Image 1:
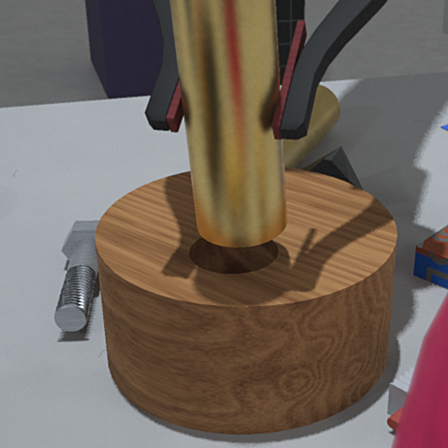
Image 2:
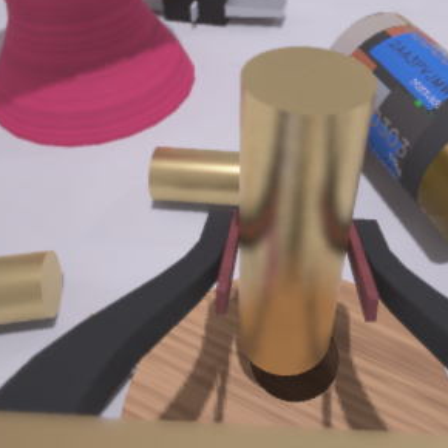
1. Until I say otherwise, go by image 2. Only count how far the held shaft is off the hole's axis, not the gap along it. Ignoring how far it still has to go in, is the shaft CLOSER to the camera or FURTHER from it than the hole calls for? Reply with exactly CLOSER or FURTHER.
FURTHER
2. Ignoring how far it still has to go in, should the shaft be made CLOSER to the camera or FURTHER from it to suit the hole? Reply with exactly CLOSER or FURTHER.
CLOSER
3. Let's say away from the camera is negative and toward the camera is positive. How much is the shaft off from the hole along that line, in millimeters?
-1.5 mm
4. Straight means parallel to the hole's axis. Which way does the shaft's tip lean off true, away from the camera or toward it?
Toward
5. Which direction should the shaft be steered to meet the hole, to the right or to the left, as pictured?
It should be steered to the right.
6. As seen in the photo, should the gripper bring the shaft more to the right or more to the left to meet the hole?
It should bring it more to the right.
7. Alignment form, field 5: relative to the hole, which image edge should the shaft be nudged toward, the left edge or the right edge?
Right edge
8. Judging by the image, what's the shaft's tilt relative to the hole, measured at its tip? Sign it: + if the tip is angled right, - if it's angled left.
-2°
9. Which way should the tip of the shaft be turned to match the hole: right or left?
Right
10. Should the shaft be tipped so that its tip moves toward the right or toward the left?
Its tip should move toward the right.
